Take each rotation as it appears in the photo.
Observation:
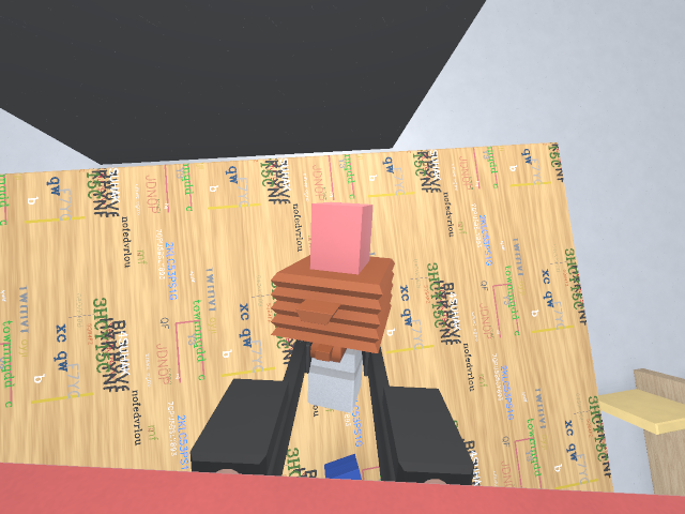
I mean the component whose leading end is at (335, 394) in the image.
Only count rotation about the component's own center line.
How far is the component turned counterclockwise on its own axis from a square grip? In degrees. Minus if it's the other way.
-14
